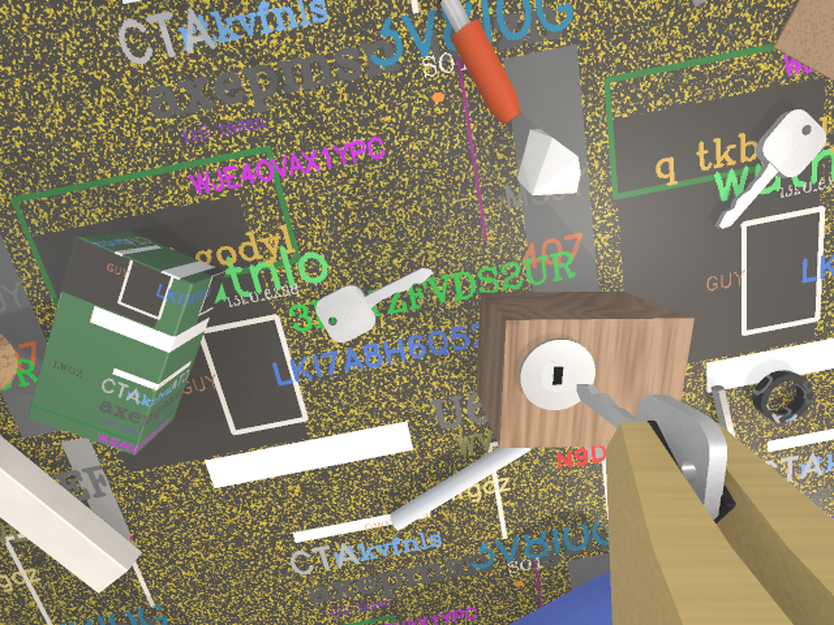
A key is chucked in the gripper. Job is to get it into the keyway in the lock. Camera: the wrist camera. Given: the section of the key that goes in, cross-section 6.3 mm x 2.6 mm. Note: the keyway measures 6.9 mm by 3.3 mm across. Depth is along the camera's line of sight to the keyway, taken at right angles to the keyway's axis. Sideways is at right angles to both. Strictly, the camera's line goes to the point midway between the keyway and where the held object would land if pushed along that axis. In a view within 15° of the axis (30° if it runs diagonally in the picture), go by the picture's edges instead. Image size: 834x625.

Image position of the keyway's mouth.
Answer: [557, 375]
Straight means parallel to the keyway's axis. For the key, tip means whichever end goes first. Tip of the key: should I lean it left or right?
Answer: Right.
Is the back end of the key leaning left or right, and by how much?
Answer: Right, 5.5°
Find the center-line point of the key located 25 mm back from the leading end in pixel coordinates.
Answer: [627, 420]
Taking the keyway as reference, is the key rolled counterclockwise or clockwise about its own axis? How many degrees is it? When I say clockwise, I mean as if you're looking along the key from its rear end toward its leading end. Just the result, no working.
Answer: 0.0 degrees
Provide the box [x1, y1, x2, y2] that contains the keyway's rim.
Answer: [552, 366, 563, 385]
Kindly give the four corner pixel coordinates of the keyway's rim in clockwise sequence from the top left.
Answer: [554, 366], [563, 366], [561, 384], [552, 385]
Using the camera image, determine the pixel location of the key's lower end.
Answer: [580, 387]
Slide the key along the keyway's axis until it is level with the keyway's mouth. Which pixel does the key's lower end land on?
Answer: [564, 371]
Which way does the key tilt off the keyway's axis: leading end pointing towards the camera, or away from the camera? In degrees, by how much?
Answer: 0.3 degrees away
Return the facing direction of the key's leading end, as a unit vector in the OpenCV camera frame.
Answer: [-0.10, -0.17, 0.98]
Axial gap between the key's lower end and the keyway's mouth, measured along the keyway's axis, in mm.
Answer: 12.9 mm
